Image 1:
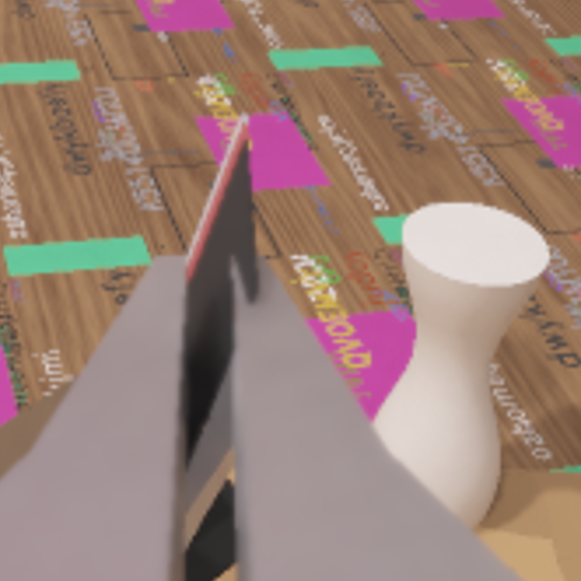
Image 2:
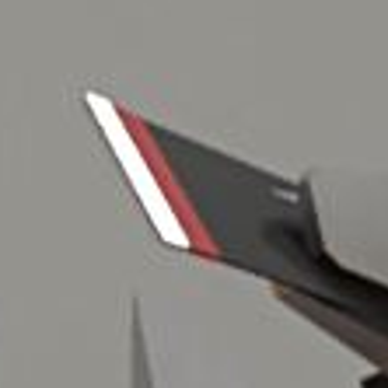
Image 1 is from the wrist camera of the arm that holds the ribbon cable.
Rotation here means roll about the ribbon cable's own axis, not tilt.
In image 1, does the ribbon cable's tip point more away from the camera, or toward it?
Away
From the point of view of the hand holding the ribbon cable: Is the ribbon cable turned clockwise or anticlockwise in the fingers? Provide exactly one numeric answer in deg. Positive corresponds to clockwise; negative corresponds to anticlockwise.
+20
